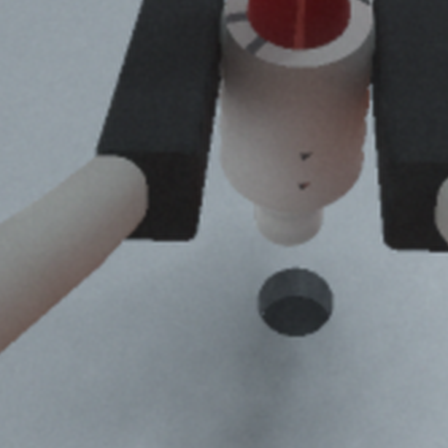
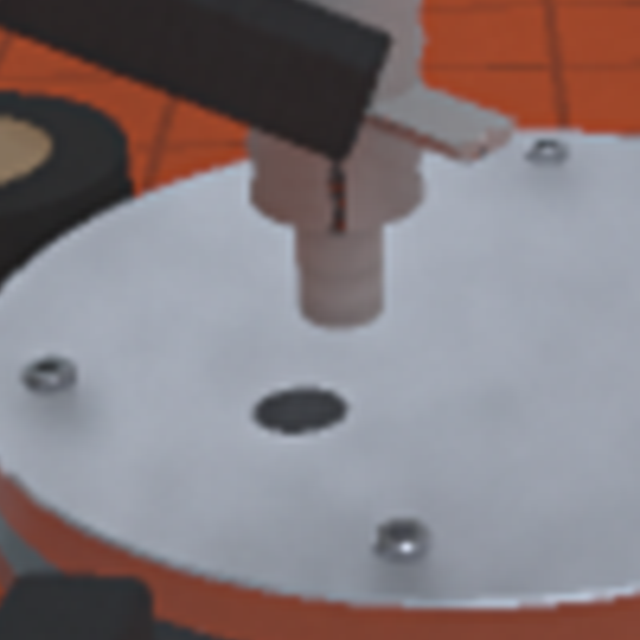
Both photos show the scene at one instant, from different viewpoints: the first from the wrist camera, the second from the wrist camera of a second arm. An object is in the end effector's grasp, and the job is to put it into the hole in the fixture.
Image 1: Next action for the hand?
Tilt the object's upper end 2 degrees left and 2 degrees toward the camera, pivoting on its leading end. Shift the object 0.7 mm right and 4.1 mm toward the camera. Then guide it straight in.
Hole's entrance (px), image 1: (295, 301)
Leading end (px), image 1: (288, 218)
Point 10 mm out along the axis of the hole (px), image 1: (295, 249)
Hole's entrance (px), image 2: (299, 410)
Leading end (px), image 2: (341, 309)
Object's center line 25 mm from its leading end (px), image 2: (331, 25)
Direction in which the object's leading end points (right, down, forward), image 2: [-0.04, 0.83, 0.56]
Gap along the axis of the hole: 9.4 mm
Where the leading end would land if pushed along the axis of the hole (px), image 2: (348, 407)
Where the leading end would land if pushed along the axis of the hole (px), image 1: (288, 267)
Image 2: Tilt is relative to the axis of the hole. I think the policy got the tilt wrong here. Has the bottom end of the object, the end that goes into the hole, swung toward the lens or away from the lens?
away
